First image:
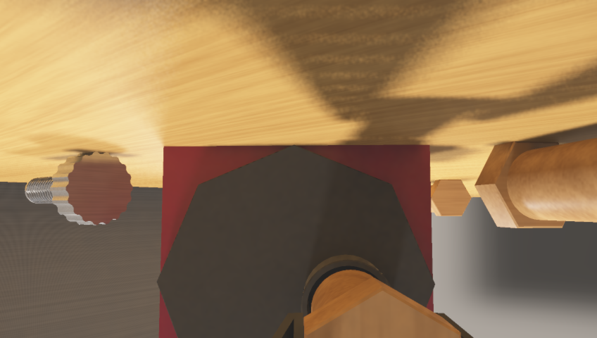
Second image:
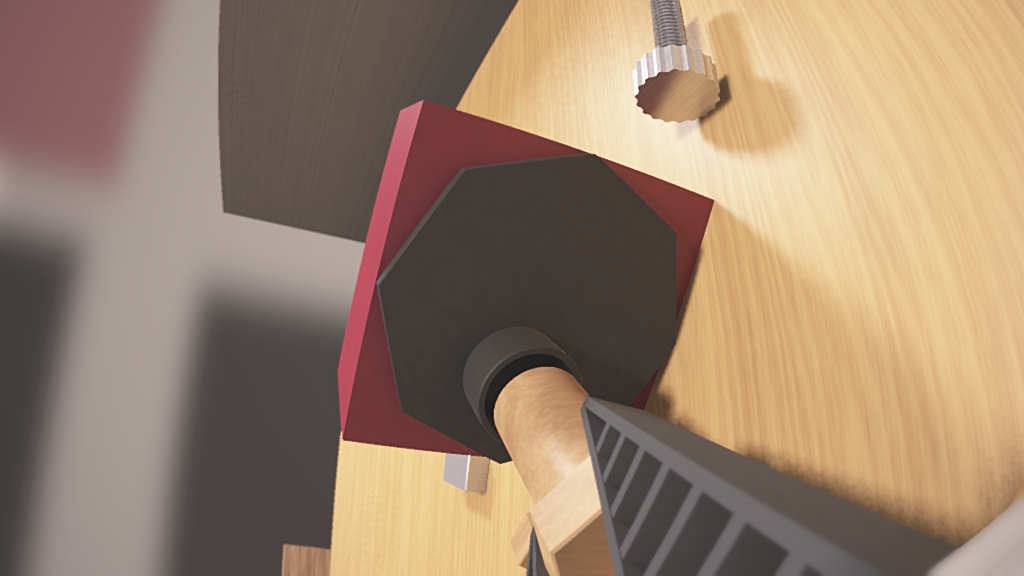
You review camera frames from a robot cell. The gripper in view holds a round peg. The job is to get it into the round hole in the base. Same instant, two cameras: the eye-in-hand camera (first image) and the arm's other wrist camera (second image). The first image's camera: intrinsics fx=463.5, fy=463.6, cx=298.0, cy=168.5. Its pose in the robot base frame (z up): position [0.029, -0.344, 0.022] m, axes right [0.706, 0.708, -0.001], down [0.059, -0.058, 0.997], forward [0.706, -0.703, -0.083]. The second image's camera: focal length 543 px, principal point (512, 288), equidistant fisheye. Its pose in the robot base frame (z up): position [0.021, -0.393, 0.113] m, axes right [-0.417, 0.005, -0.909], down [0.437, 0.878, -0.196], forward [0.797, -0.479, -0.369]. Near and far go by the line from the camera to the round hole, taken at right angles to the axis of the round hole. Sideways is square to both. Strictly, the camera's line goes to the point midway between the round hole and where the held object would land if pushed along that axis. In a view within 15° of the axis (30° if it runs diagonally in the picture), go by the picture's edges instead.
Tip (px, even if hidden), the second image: (536, 404)
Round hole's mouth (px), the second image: (532, 399)
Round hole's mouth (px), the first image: (348, 308)
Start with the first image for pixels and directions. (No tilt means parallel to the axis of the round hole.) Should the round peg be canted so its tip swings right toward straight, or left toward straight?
Right
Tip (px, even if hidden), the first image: (350, 308)
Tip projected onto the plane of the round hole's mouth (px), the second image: (533, 400)
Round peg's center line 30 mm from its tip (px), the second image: (582, 474)
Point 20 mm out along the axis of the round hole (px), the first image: (353, 325)
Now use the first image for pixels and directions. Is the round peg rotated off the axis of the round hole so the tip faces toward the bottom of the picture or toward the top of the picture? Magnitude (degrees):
Up, 1.2 degrees
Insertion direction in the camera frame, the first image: [0.05, 0.08, 1.00]
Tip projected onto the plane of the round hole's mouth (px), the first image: (349, 306)
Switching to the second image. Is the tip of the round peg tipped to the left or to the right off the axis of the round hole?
Right
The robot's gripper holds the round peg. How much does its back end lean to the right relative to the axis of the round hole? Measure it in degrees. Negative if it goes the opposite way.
-3.1
